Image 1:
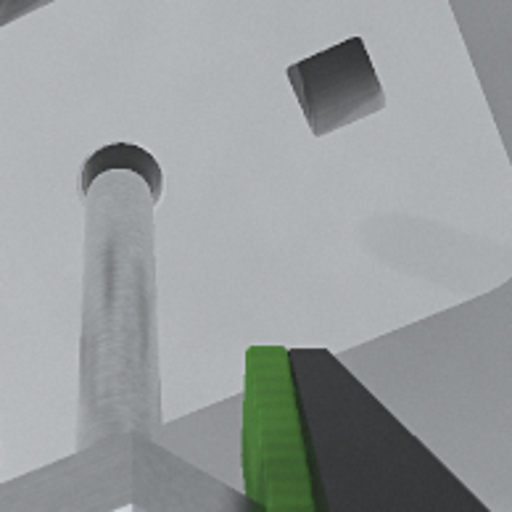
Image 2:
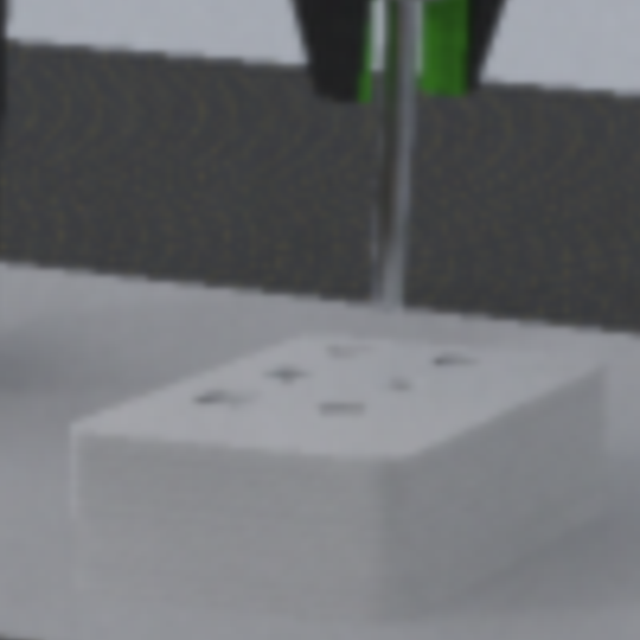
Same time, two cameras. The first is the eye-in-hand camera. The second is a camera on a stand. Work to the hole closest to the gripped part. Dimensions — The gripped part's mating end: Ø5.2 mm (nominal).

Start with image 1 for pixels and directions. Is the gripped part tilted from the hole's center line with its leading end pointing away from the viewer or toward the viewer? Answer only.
Toward
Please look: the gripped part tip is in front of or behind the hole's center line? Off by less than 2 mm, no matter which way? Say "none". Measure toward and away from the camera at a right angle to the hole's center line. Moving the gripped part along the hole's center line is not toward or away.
In front
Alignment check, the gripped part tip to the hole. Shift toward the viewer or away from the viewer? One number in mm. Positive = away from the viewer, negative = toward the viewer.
3.4
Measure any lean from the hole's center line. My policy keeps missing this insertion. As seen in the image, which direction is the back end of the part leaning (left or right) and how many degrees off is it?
Right, 2.0 degrees
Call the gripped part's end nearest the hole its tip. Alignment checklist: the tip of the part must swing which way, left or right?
right
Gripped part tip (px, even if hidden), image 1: (119, 188)
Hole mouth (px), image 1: (121, 183)
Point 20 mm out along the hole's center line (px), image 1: (114, 278)
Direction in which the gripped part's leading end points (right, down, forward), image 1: [0.00, -0.54, 0.84]
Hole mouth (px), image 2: (401, 383)
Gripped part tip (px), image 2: (386, 314)
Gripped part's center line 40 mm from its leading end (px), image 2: (399, 53)
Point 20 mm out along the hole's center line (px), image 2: (399, 254)
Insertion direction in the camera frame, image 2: [-0.01, 0.98, 0.20]
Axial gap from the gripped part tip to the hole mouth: 10.3 mm
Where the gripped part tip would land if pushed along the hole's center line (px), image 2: (387, 380)
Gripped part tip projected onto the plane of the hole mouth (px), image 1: (122, 145)
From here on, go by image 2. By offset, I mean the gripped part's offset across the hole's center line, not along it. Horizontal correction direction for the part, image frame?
right
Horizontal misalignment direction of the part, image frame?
left
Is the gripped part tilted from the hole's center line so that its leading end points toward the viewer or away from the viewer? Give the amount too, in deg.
Away, 1.2 degrees
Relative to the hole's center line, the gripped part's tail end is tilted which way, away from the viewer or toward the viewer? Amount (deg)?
Toward, 1.2 degrees
